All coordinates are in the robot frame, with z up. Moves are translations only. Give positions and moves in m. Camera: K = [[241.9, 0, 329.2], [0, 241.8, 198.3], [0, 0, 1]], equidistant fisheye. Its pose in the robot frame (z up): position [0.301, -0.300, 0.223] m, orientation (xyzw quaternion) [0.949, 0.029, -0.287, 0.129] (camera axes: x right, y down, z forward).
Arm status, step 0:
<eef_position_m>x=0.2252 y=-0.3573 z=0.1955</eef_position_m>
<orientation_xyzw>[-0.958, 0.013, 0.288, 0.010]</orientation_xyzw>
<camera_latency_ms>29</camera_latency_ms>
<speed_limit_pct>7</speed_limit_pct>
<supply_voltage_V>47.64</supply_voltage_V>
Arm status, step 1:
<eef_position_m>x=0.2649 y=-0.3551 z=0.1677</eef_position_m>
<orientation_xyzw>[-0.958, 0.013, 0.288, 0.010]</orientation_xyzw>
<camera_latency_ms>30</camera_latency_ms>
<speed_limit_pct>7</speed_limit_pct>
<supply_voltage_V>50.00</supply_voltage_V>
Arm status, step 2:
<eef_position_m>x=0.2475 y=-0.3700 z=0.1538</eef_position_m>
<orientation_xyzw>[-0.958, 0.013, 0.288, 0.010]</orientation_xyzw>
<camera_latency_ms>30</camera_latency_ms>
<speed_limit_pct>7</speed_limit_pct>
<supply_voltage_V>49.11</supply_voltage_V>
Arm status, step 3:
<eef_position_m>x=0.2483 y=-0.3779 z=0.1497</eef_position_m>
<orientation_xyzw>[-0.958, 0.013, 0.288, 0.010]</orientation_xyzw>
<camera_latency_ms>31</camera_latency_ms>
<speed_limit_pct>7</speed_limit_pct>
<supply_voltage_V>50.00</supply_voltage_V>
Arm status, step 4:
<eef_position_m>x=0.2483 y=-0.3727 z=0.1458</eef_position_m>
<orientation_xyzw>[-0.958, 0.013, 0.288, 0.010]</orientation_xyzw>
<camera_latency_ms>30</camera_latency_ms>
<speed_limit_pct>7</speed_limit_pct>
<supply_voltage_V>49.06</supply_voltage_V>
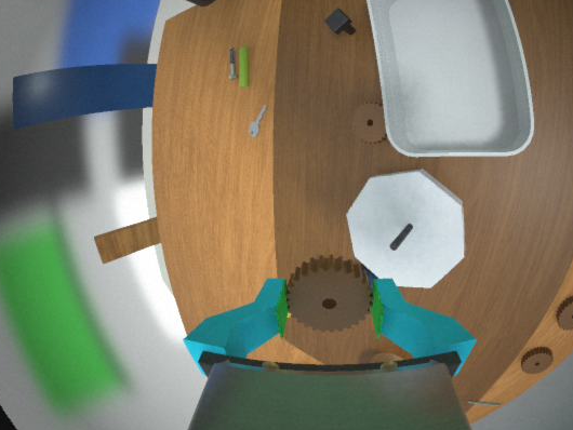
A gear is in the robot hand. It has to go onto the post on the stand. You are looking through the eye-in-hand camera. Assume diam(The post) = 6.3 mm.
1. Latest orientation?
[-0.958, 0.013, 0.288, 0.010]

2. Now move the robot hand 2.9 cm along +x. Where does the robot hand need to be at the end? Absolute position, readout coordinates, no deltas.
x=0.2773 y=-0.3727 z=0.1458
